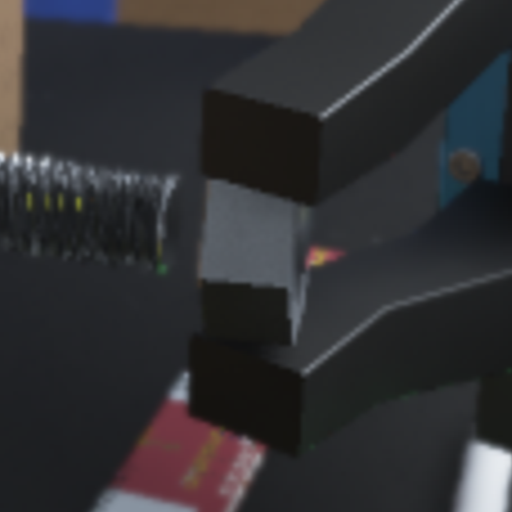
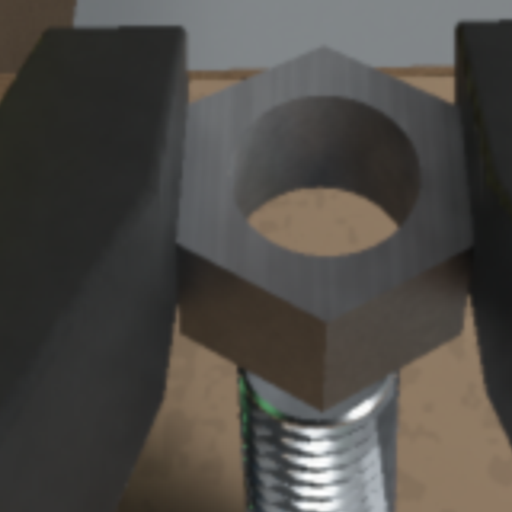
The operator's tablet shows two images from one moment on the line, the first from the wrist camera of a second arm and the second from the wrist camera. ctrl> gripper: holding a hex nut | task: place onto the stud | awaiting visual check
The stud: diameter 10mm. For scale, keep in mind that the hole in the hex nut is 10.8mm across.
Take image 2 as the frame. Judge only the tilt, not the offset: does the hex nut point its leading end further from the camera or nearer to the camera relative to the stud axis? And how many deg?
1° further
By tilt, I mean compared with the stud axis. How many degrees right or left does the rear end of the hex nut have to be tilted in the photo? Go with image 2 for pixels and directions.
2° left.
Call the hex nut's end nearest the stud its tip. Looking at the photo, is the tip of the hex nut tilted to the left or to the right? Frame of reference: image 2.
To the left.
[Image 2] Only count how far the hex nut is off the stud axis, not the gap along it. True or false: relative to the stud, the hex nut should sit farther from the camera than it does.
False
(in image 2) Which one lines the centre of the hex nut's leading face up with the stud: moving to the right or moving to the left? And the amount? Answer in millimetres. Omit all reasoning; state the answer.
0.2 mm left
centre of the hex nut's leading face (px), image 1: (214, 239)
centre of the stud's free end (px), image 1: (172, 225)
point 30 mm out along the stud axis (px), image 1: (480, 268)
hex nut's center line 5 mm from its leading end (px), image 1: (265, 243)
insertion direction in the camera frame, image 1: [-0.97, -0.09, 0.23]
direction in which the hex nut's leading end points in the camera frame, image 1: [-0.97, -0.05, 0.22]
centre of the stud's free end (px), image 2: (317, 346)
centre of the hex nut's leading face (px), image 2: (320, 264)
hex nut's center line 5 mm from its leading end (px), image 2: (323, 211)
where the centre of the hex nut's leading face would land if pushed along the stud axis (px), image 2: (321, 312)
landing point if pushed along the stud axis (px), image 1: (167, 232)
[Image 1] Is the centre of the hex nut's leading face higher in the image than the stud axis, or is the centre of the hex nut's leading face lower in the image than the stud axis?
lower
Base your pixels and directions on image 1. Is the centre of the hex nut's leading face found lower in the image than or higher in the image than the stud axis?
lower
